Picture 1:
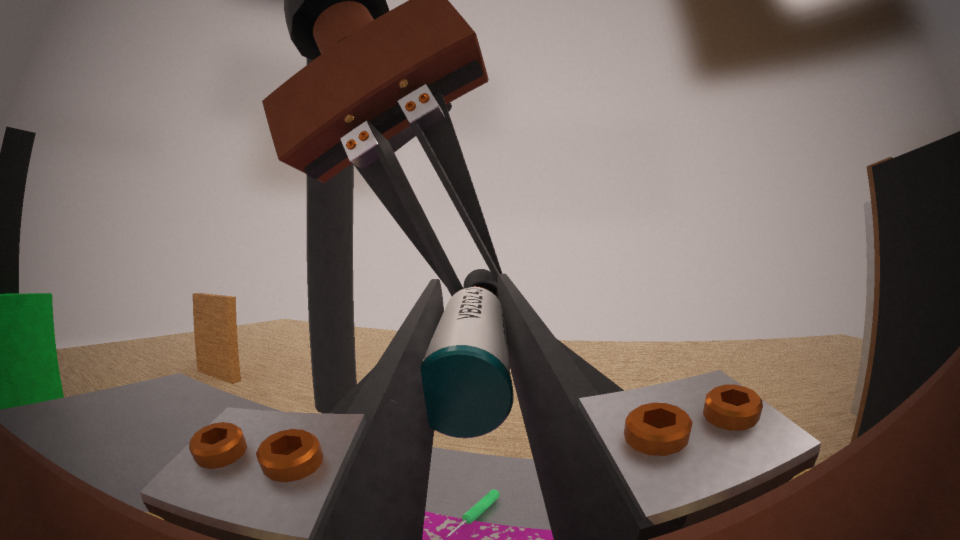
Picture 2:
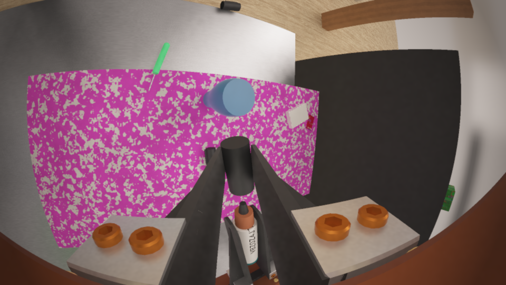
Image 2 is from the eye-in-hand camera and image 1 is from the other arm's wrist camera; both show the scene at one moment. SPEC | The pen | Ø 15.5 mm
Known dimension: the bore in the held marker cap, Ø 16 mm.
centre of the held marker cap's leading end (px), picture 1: [483, 301]
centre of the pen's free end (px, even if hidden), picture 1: [476, 299]
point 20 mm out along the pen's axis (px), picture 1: [478, 288]
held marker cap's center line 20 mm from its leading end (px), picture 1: [481, 292]
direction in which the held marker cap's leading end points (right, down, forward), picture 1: [0.03, 0.14, -0.99]
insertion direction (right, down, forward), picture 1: [-0.03, 0.17, -0.98]
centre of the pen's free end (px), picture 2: [242, 203]
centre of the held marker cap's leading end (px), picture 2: [241, 187]
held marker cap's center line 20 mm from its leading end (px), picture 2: [238, 163]
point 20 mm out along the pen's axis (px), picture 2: [241, 181]
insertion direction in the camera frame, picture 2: [0.03, 0.90, 0.43]
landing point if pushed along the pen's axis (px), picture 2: [242, 199]
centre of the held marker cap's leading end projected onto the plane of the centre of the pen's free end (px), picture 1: [482, 308]

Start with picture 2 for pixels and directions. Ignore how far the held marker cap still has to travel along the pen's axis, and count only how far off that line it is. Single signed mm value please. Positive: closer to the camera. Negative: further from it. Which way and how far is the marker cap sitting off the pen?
-4.4

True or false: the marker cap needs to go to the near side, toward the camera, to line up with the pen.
True

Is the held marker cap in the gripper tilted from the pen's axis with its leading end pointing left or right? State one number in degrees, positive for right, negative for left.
4

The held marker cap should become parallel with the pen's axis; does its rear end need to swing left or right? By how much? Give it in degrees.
4° right
